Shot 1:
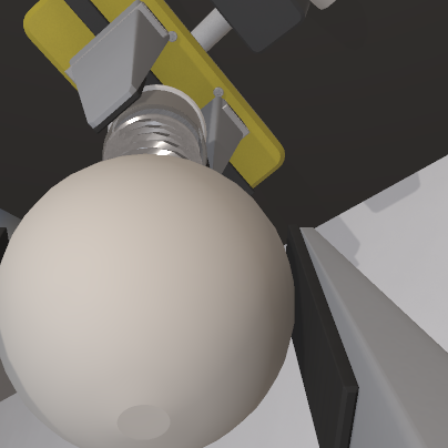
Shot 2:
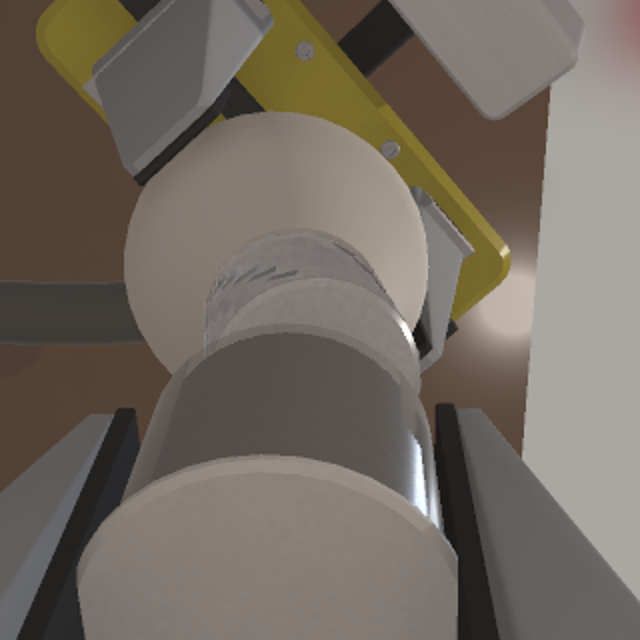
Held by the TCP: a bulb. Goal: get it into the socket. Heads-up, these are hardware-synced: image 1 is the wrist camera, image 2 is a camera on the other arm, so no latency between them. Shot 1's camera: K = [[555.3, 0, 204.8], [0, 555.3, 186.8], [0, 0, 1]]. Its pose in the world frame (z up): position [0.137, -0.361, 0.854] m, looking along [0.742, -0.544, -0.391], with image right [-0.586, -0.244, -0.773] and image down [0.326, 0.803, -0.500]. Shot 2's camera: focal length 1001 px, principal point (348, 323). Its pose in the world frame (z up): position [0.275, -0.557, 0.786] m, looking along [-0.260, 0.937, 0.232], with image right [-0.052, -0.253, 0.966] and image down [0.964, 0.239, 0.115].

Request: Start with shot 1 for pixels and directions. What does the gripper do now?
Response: Swing the bulb's rear end 10.9 degrees toward the top of the picture, pivoting on its leading end. Move the bulb 3.1 mm toward the bottom of the picture. Then guide it straight in.
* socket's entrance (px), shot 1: (155, 156)
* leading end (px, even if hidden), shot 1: (153, 156)
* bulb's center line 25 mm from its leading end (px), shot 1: (151, 205)
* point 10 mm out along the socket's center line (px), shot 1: (154, 166)
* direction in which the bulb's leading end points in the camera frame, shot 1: [-0.07, -0.49, 0.87]
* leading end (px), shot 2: (316, 382)
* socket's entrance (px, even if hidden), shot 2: (290, 449)
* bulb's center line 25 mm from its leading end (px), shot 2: (295, 320)
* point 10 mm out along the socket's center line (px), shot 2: (295, 404)
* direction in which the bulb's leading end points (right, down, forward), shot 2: [0.15, 0.30, -0.94]
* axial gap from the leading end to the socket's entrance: 11.5 mm
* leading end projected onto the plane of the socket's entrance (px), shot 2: (312, 433)
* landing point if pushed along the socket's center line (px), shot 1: (154, 145)
